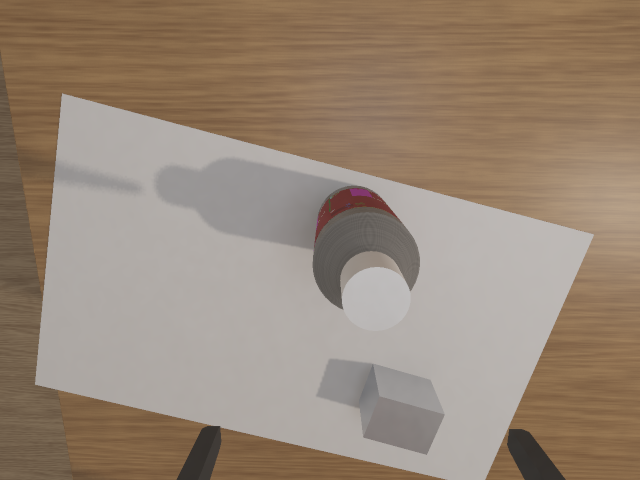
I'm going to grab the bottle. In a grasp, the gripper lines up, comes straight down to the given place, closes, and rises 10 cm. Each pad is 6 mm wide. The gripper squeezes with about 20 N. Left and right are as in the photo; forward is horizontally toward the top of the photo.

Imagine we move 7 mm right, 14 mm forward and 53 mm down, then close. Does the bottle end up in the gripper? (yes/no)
no

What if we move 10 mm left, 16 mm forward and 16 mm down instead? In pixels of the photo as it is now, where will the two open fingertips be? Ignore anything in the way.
[197, 350] and [457, 351]

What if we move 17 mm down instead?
[234, 395] and [484, 397]
